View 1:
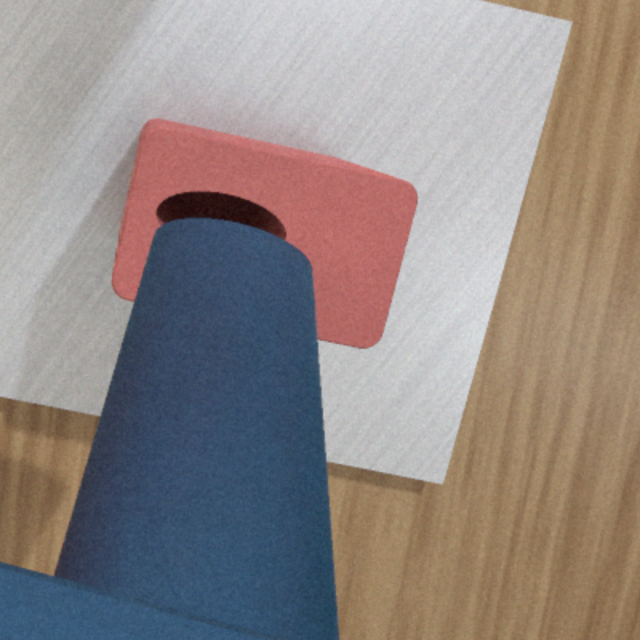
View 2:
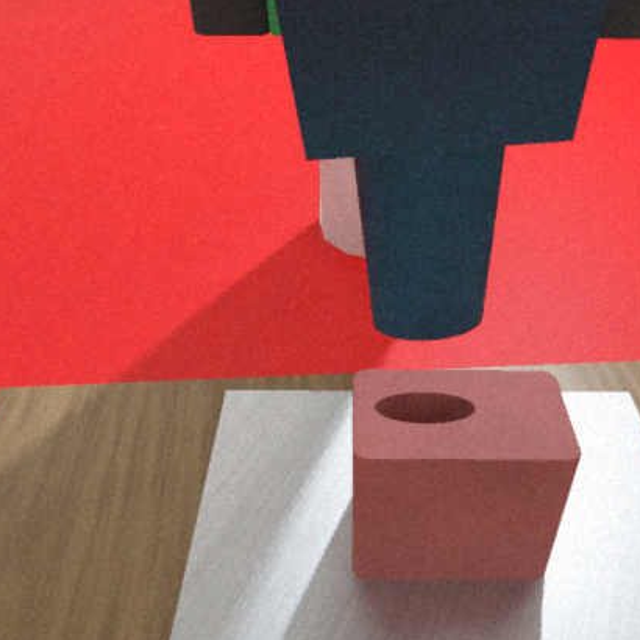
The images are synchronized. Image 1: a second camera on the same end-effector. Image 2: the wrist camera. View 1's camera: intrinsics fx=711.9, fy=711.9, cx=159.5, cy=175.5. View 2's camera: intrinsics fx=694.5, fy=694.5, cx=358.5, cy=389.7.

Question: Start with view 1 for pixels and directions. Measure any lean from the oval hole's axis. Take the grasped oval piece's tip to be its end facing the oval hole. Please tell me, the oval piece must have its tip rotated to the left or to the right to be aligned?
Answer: To the left.
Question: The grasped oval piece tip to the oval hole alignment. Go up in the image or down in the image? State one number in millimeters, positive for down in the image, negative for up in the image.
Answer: 0.7
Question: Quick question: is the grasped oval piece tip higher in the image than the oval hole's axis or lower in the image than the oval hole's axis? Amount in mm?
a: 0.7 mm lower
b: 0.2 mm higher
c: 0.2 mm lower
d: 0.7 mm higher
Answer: d
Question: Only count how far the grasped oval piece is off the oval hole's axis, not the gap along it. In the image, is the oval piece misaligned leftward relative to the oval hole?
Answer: Yes
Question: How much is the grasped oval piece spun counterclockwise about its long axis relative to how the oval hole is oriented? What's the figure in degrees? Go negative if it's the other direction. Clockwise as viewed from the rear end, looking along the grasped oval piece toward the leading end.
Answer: 0
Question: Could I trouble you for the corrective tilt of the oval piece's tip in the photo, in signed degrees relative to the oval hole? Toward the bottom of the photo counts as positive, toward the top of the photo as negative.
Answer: +20°
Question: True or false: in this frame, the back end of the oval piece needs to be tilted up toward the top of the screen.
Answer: True
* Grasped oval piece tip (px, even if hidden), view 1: [232, 250]
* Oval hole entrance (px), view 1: [221, 224]
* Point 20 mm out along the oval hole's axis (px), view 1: [234, 245]
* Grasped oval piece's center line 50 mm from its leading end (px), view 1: [204, 525]
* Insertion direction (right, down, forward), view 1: [-0.02, -0.12, 0.99]
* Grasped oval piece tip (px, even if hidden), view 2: [427, 322]
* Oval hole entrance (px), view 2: [425, 407]
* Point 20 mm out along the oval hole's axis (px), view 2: [430, 346]
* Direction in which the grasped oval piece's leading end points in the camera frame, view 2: [0.08, 0.46, 0.88]
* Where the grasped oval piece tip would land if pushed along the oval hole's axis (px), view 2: [420, 406]
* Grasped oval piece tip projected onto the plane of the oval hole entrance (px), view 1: [215, 220]
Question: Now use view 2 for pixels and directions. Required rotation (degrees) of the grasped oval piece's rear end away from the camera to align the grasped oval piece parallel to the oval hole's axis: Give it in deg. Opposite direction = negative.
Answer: 23
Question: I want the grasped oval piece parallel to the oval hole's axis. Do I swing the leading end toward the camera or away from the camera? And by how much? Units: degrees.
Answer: Toward, 23 deg
